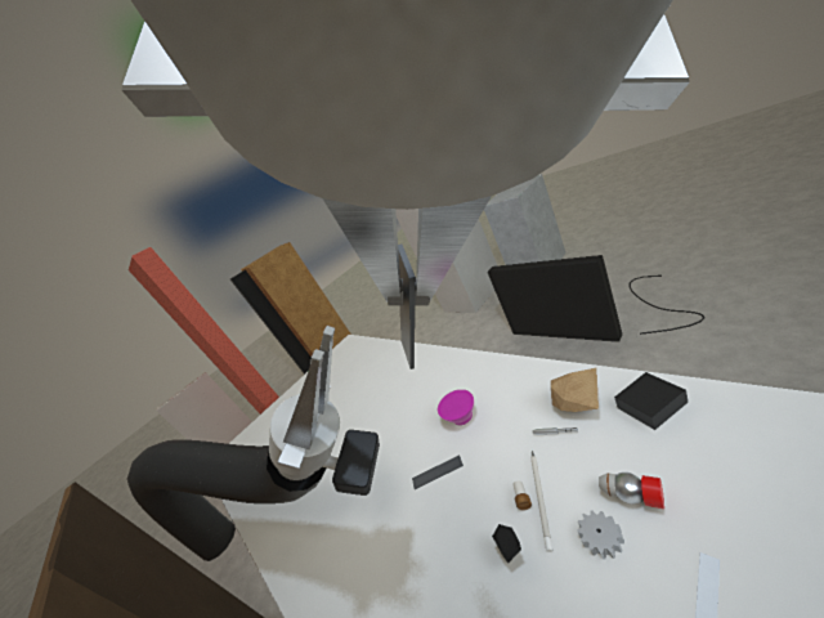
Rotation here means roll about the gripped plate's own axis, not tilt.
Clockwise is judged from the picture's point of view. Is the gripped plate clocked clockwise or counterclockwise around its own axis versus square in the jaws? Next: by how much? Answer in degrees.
counterclockwise, 16 deg

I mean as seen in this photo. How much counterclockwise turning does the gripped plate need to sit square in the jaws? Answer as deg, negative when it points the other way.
-16
